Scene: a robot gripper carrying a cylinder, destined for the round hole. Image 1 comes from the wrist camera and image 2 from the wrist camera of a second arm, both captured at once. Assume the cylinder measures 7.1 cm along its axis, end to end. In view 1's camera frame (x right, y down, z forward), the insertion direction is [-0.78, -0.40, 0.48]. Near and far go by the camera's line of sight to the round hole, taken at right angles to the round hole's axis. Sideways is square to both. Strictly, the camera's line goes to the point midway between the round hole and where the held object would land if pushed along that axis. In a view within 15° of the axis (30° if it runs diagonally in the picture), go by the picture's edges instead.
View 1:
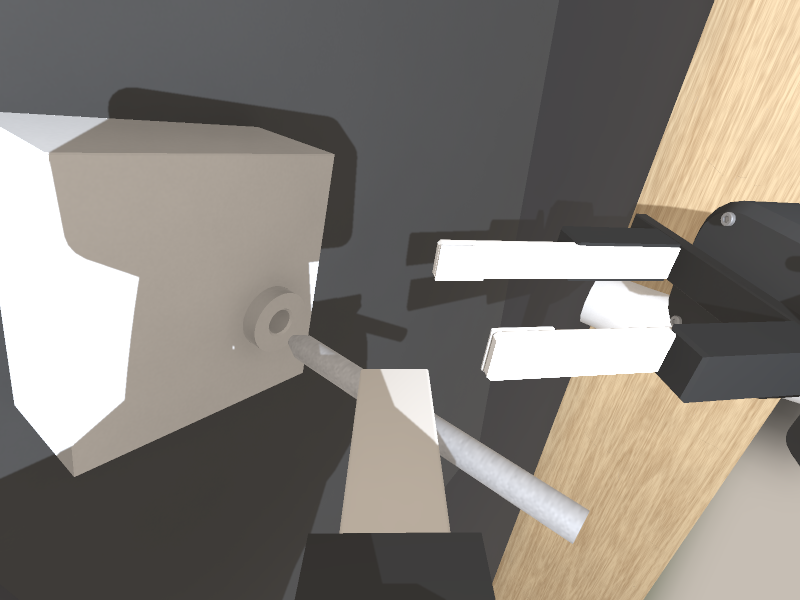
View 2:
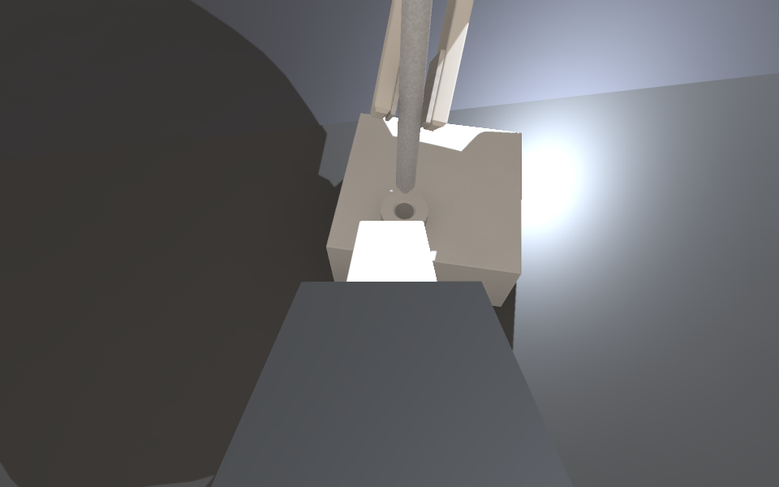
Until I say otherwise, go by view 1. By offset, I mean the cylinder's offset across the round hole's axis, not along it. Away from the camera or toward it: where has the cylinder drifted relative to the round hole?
Toward it
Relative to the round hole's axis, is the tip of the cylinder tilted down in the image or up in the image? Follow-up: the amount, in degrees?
0 deg
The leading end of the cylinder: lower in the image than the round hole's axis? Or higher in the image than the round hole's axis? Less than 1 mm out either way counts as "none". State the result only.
Lower
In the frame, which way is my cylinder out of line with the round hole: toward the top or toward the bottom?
bottom
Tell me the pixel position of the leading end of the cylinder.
(292, 340)
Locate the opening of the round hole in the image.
(281, 322)
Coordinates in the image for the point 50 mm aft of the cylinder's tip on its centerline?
(473, 457)
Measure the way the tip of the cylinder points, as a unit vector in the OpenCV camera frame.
[-0.78, -0.40, 0.48]
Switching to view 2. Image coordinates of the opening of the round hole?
(404, 209)
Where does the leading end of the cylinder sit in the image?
(405, 190)
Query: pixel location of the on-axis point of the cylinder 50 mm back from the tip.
(413, 56)
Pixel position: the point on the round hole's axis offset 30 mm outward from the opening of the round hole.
(408, 148)
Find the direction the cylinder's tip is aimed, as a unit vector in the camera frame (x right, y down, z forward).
[-0.02, 0.50, 0.87]
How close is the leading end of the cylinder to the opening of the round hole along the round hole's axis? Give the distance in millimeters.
7 mm
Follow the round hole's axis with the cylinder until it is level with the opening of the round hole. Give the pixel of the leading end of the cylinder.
(404, 203)
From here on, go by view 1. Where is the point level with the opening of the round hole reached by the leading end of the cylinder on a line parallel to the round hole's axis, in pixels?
(272, 327)
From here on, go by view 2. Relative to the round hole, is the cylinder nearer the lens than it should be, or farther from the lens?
Farther
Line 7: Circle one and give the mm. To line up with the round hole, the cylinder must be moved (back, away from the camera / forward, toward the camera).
Forward, toward the camera, 3 mm
